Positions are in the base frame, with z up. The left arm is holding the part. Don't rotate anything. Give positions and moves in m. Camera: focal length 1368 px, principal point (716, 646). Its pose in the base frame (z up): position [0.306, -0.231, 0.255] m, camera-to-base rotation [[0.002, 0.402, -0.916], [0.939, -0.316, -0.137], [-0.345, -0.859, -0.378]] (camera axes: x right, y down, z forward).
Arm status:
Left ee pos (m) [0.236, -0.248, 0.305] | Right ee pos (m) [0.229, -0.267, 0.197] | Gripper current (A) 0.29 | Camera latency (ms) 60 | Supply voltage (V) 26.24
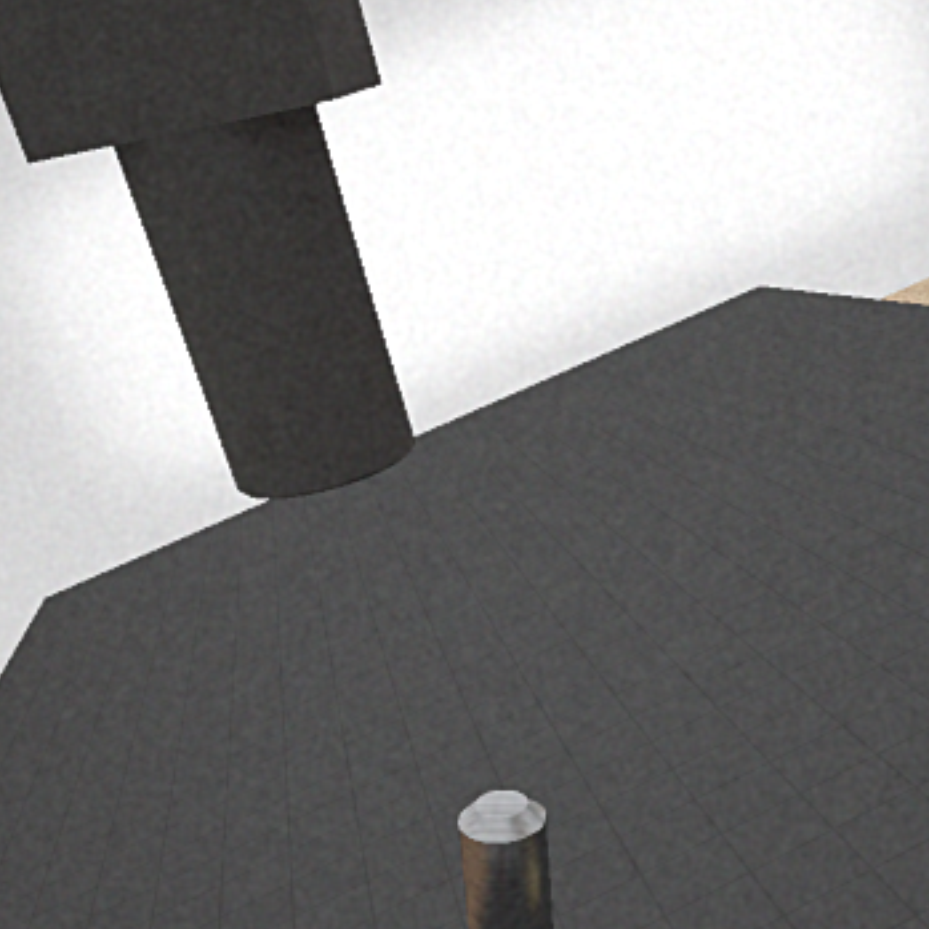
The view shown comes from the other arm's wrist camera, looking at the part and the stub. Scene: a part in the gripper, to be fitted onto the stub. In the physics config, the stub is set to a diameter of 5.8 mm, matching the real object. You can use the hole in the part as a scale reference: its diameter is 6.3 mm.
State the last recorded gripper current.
0.29 A

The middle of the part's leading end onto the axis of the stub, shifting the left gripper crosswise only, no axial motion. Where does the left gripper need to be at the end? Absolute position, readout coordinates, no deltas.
[0.232, -0.241, 0.303]
